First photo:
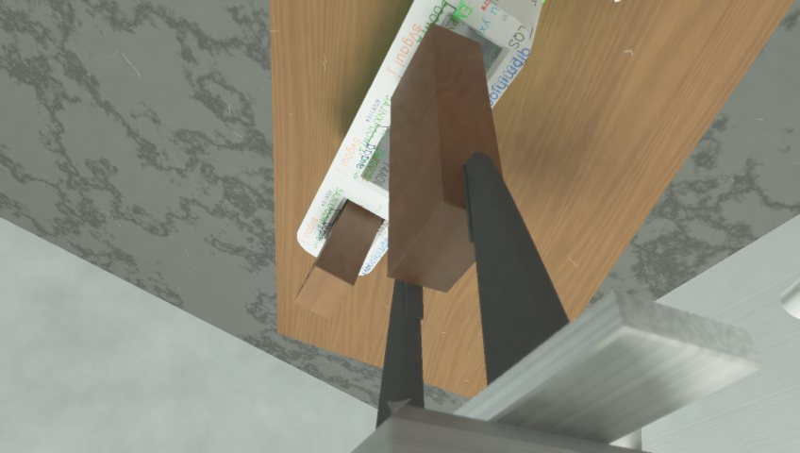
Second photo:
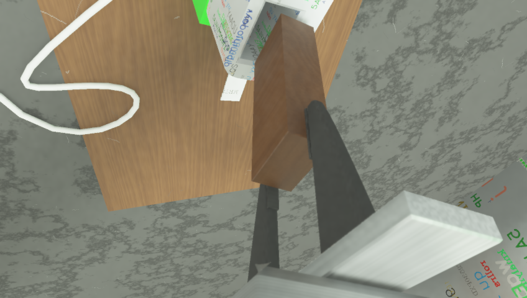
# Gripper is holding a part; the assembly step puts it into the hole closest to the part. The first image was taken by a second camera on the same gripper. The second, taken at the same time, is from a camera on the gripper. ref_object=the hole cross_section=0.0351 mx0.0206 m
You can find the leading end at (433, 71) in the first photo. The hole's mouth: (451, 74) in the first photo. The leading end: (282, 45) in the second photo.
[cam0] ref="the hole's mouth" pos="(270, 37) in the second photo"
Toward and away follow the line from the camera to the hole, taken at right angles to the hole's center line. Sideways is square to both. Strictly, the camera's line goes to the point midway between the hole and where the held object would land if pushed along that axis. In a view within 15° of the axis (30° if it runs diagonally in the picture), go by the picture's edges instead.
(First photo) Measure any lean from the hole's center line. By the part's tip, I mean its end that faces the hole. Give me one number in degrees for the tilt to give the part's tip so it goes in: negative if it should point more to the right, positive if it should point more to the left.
-16°
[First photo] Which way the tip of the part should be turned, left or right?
It should be turned to the right.
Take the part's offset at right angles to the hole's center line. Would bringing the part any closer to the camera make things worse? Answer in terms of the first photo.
Yes
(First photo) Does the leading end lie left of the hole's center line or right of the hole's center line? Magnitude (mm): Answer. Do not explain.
Left, 6.5 mm
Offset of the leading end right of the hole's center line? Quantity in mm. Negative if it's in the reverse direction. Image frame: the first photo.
-6.5
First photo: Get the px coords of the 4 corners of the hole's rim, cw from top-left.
(450, 19), (502, 51), (453, 122), (406, 95)
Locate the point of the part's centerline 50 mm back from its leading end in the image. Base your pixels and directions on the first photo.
(439, 168)
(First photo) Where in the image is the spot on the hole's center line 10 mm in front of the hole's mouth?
(445, 89)
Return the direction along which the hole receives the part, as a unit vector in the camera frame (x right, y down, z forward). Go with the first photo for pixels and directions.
[0.28, -0.68, 0.68]
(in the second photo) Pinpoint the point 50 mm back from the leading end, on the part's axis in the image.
(286, 109)
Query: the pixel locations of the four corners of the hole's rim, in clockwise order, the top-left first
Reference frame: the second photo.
(266, 3), (301, 13), (272, 66), (240, 60)
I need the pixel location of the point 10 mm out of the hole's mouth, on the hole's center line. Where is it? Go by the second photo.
(275, 49)
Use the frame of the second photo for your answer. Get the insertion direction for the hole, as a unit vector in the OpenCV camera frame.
[-0.27, -0.77, 0.58]
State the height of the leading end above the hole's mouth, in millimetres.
4.6 mm
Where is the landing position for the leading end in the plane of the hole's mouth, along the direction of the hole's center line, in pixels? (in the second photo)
(280, 40)
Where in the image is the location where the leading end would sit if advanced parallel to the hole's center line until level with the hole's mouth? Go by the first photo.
(436, 64)
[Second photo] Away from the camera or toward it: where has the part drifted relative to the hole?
Away from it
